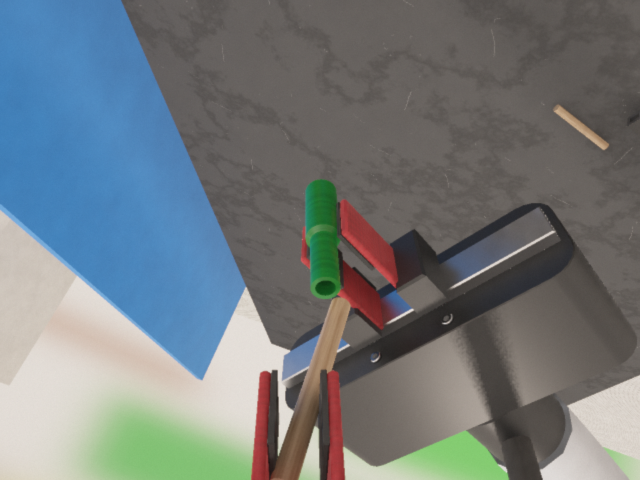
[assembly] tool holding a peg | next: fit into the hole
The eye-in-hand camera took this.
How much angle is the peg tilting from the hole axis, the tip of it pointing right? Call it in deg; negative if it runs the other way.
16
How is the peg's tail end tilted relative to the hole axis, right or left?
Left
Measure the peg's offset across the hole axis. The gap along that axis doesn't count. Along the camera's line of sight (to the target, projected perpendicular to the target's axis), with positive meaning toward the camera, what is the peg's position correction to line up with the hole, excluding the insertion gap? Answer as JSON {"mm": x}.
{"mm": 4.2}
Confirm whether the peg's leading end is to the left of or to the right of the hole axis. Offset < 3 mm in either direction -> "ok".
Right
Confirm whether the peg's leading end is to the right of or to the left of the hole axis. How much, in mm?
Right, 4.6 mm
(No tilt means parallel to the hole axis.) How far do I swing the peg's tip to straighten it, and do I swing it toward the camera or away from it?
2°, toward the camera
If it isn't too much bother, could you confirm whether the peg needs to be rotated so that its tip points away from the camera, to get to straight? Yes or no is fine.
No
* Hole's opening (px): [325, 288]
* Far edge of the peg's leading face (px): [341, 311]
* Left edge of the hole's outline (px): [315, 288]
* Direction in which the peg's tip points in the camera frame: [0.26, -0.58, 0.77]
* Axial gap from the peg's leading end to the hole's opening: 3.8 mm
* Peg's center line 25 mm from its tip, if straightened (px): [345, 366]
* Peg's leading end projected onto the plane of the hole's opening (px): [340, 296]
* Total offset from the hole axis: 6.3 mm
